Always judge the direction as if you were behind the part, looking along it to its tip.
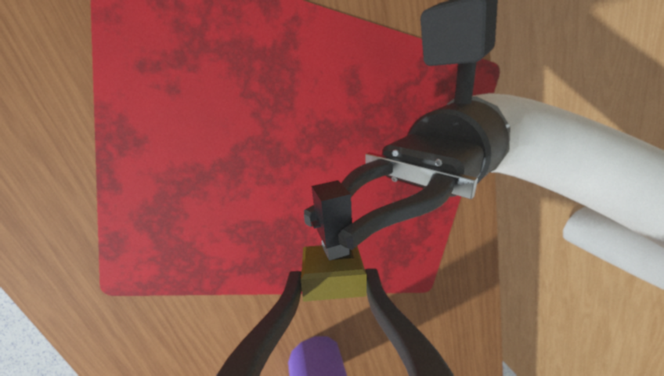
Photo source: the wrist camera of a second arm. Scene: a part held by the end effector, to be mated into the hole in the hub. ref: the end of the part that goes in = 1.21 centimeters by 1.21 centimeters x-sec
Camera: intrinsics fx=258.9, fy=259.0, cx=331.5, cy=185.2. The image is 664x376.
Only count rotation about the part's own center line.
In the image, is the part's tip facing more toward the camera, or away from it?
away

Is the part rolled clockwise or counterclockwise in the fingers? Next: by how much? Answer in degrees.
26° clockwise
